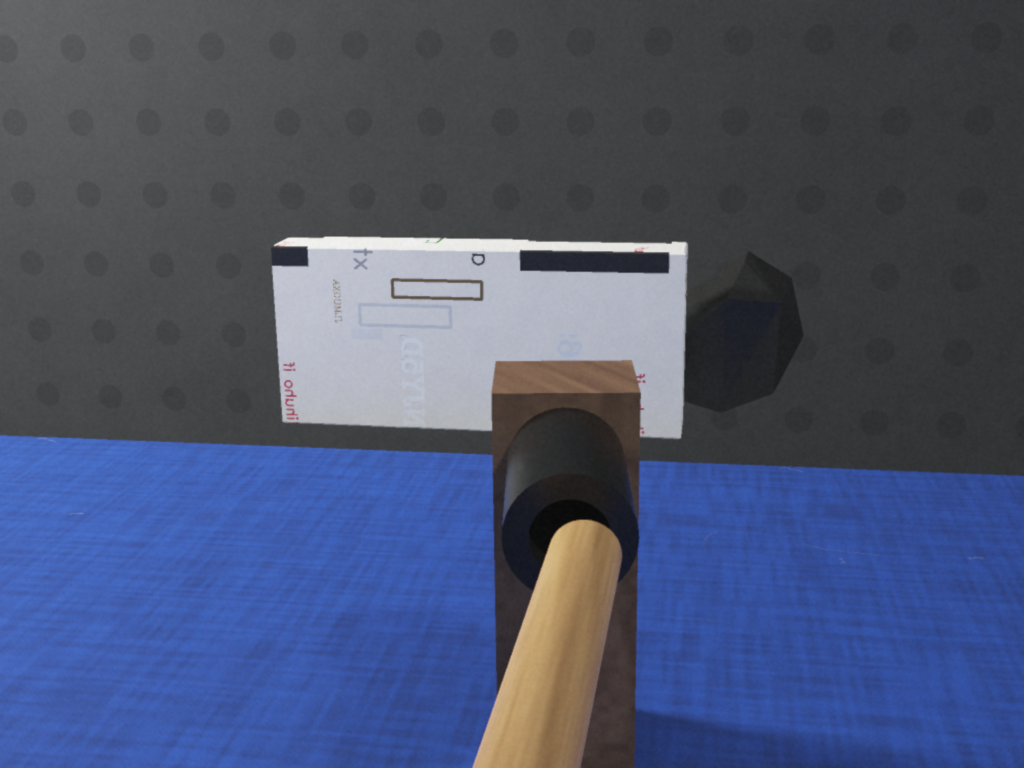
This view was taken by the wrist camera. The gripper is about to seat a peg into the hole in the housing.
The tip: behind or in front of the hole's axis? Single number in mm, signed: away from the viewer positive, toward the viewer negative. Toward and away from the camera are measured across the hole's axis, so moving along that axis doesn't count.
-2.1
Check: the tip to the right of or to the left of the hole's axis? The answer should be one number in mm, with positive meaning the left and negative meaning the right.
-2.0
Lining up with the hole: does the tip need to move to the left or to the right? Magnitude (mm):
left, 2.0 mm
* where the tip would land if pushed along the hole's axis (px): (582, 524)
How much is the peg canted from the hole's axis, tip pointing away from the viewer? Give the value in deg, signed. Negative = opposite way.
+1
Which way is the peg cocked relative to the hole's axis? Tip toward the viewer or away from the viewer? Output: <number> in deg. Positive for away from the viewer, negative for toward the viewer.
+1
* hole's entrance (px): (570, 538)
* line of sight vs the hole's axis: 23°
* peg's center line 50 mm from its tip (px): (532, 749)
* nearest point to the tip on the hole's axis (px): (571, 568)
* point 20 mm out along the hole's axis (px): (573, 597)
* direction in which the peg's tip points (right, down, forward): [0.17, -0.27, 0.95]
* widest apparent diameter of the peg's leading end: 73 px
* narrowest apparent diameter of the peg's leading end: 66 px
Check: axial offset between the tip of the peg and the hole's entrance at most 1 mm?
no
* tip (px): (585, 553)
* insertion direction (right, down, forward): [0.02, -0.28, 0.96]
